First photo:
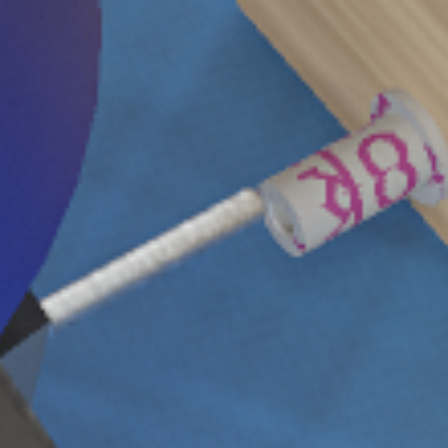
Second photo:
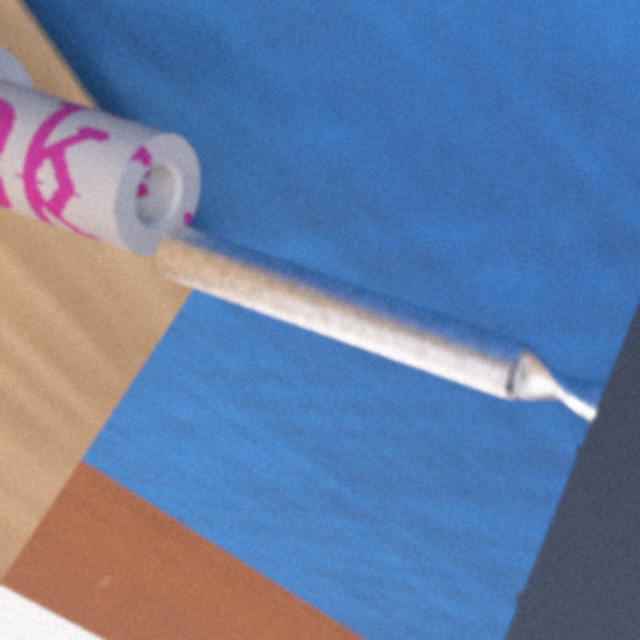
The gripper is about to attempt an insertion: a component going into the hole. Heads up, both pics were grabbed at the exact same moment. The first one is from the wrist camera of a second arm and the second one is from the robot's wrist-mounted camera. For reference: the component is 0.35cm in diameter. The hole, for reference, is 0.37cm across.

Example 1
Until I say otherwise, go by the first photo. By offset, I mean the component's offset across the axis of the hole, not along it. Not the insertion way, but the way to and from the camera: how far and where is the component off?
2 mm too close to the camera

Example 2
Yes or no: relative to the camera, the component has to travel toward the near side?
No

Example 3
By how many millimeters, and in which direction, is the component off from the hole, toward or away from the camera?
2 mm toward the camera

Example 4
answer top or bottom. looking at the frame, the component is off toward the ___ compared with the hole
top
